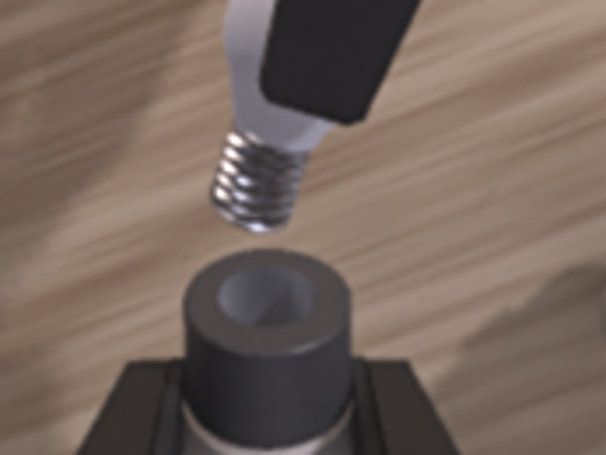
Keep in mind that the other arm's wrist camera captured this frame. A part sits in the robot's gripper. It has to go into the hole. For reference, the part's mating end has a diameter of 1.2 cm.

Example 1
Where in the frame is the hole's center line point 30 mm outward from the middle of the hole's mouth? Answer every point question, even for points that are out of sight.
(267, 84)

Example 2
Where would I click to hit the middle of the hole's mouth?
(267, 295)

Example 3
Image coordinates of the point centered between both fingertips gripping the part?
(300, 64)

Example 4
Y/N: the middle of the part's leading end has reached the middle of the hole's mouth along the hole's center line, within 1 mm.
no

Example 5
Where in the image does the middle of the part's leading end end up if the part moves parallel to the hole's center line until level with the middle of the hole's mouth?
(248, 295)

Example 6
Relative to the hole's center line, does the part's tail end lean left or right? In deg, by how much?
18° right

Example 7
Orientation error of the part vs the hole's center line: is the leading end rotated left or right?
left

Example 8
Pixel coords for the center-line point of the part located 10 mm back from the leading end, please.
(270, 141)

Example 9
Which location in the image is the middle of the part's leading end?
(248, 209)

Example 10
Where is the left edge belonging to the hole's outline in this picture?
(219, 295)

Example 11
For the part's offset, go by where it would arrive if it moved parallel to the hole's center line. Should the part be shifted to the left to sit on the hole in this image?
No

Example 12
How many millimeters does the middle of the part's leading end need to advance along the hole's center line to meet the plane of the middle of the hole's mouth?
12 mm

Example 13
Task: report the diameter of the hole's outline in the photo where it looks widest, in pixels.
97

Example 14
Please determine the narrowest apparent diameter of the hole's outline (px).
61

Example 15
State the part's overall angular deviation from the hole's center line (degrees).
18
